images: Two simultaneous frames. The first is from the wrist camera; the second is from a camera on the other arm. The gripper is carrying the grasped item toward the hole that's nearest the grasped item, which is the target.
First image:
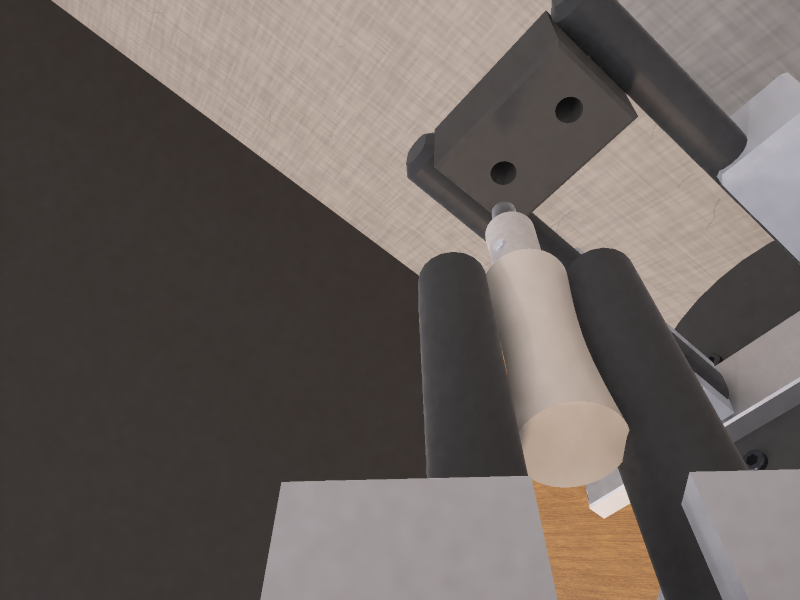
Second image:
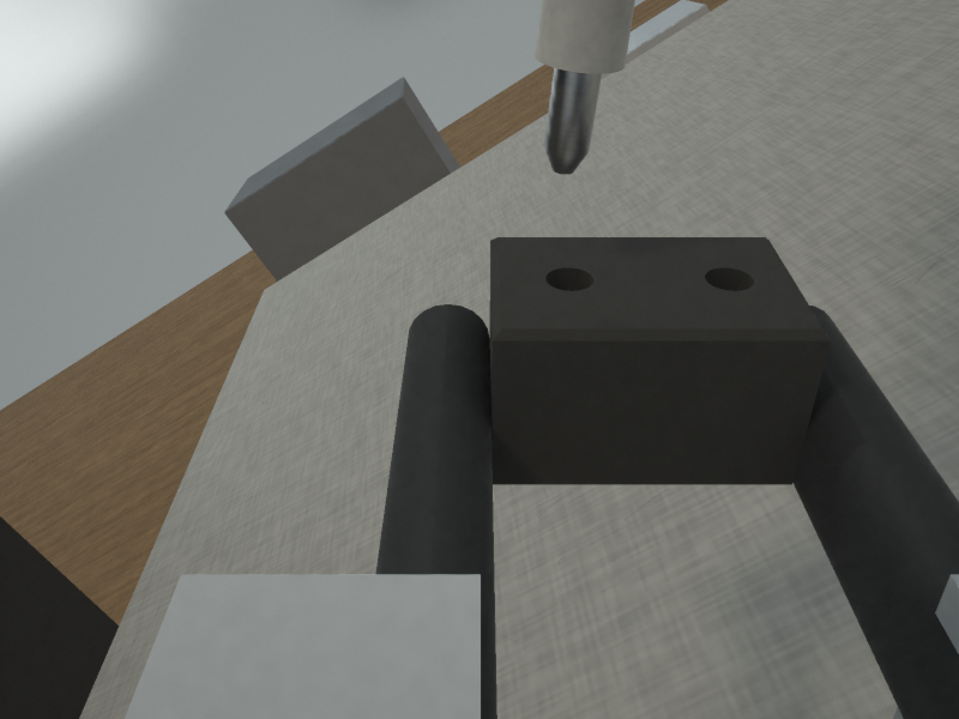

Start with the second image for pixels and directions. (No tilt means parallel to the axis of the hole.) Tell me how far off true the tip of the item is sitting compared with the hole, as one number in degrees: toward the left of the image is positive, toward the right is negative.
5°

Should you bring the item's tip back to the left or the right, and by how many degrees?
The right, 5°

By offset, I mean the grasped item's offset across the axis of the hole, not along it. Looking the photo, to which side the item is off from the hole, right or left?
Left
